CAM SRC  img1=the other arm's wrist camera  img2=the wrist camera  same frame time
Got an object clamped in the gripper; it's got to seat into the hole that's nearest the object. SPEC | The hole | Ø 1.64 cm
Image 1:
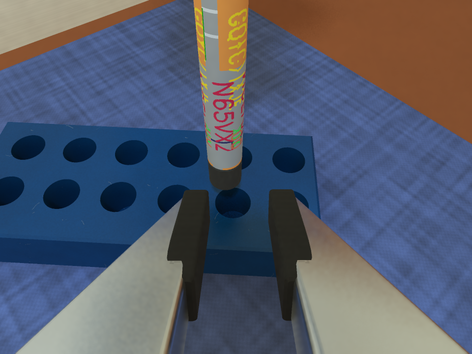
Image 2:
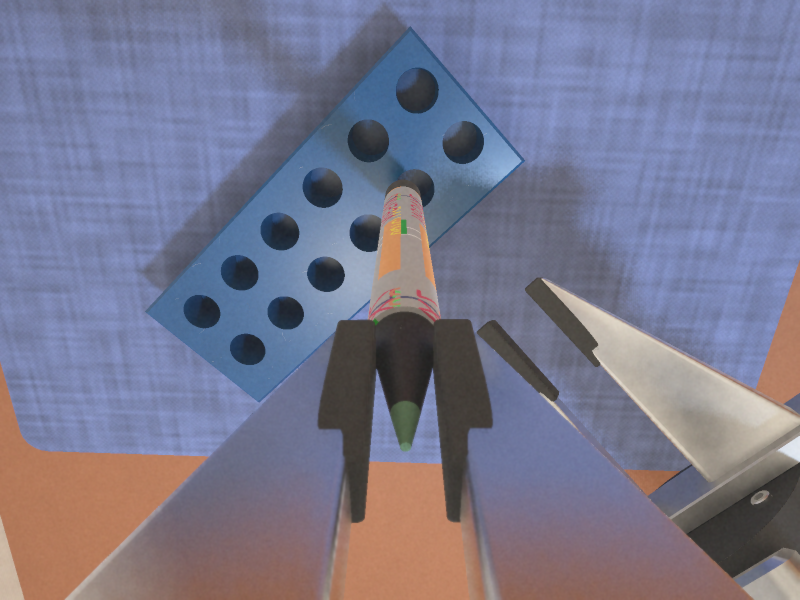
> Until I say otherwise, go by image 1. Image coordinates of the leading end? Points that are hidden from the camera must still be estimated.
[225, 178]

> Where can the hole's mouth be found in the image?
[232, 202]

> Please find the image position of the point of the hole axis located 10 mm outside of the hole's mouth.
[233, 190]

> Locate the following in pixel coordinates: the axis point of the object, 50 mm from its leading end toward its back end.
[223, 85]

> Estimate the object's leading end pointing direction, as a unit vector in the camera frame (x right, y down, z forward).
[-0.01, 0.58, 0.82]

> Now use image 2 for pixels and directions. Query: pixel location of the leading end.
[402, 197]

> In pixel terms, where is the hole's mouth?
[414, 189]

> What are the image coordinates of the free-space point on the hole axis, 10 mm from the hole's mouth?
[415, 194]

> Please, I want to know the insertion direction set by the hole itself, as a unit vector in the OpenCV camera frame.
[0.00, -0.38, 0.92]

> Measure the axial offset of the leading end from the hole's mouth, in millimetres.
14.4 mm

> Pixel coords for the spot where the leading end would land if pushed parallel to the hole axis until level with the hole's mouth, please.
[402, 189]

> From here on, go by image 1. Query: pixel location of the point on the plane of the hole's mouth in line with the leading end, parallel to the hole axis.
[225, 196]

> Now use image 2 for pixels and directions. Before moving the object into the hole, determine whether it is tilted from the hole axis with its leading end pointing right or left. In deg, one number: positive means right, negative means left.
0

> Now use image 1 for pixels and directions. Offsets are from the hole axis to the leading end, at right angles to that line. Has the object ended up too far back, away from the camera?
Yes

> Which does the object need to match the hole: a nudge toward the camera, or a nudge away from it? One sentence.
It needs a nudge toward the camera.
